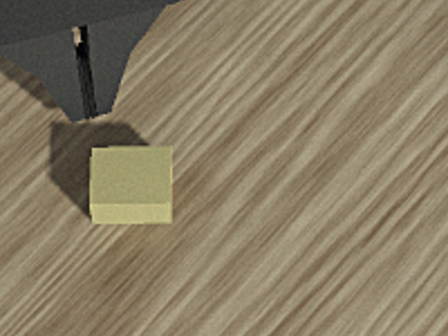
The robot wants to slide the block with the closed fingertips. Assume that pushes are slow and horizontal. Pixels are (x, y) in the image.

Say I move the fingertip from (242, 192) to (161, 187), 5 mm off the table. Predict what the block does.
It slides along with almost no turn.
